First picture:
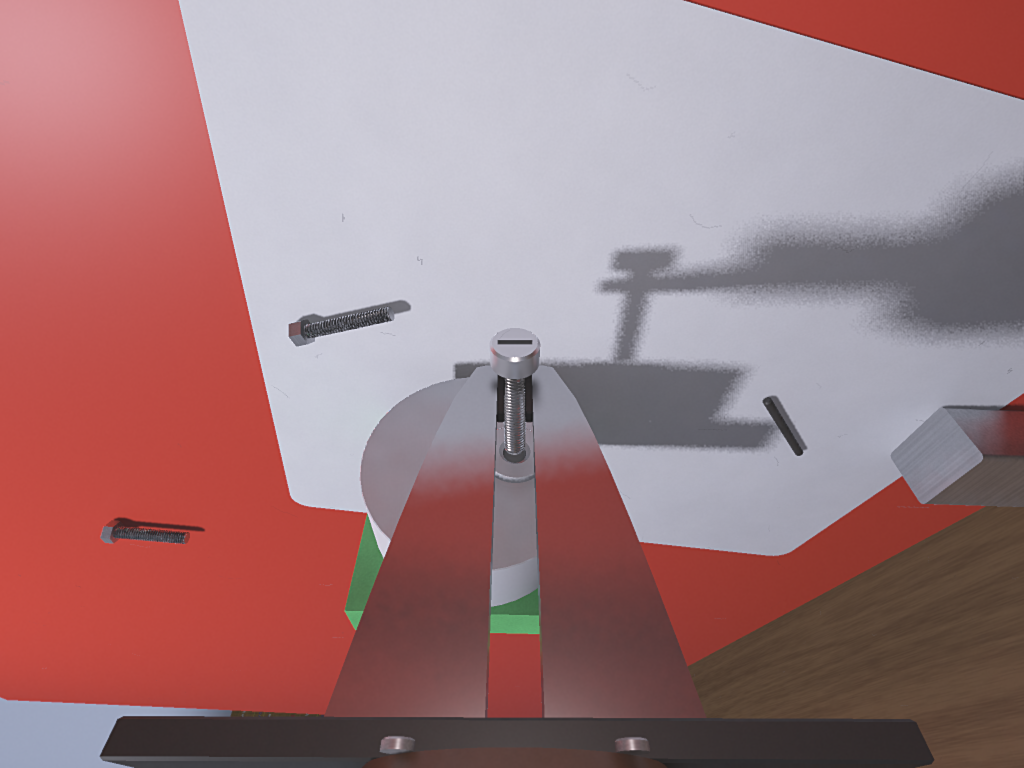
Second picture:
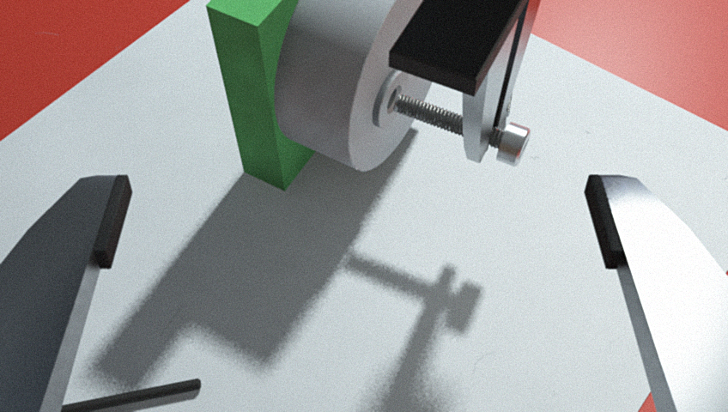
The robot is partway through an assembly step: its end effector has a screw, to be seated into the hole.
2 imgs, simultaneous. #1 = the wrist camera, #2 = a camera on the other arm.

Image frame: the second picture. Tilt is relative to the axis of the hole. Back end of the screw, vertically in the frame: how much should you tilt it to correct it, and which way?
2°, down
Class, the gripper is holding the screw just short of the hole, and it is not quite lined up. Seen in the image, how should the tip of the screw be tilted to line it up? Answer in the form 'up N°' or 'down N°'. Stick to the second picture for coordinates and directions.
up 2°
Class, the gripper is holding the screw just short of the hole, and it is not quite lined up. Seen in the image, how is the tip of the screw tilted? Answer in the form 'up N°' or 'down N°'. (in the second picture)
down 2°
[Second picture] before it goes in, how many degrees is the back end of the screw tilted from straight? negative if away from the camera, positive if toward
-3°
